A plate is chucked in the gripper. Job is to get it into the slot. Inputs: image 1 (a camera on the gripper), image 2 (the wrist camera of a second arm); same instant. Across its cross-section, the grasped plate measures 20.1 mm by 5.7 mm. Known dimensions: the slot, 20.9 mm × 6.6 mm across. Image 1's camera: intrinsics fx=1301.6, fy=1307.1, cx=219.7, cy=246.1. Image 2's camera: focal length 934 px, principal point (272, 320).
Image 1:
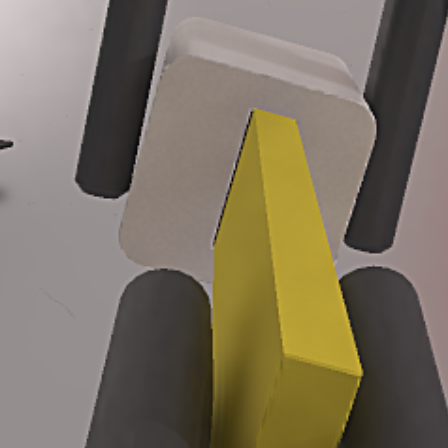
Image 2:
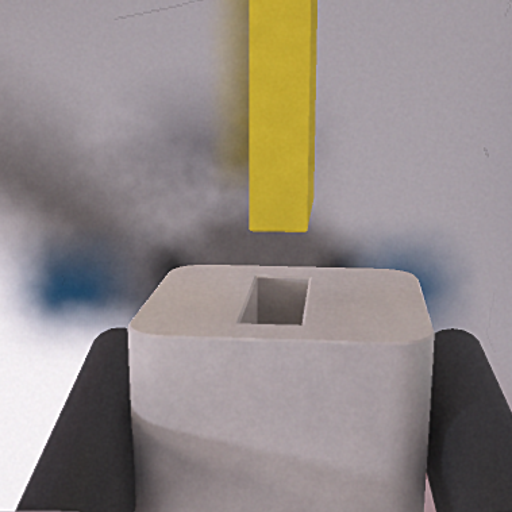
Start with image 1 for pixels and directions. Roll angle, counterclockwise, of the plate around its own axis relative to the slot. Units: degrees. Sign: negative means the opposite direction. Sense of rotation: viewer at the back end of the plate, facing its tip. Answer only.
0

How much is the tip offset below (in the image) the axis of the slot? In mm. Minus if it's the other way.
-2.9

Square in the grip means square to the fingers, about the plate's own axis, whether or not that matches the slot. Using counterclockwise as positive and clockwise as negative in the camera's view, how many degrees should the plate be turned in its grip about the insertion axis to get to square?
+17°

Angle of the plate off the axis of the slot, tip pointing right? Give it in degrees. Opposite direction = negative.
0
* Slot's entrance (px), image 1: (253, 185)
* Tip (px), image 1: (254, 184)
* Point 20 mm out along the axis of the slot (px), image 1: (256, 225)
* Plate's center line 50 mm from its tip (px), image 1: (265, 309)
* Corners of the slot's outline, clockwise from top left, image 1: (251, 110), (296, 123), (255, 258), (211, 247)
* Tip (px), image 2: (284, 214)
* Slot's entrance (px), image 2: (277, 297)
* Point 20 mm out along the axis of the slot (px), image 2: (278, 121)
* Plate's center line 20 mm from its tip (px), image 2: (286, 22)
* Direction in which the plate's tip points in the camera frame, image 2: [-0.01, 0.96, 0.29]
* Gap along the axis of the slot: 10.2 mm
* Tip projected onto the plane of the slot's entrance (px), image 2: (283, 304)
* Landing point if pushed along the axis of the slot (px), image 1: (252, 166)

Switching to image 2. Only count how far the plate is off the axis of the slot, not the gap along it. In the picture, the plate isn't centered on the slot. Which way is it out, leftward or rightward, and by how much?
Rightward, 0.7 mm

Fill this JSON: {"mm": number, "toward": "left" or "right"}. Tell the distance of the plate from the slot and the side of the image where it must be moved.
{"mm": 0.7, "toward": "left"}

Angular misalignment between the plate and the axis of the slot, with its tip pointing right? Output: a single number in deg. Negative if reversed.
0

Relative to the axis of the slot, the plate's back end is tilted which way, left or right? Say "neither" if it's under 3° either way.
neither
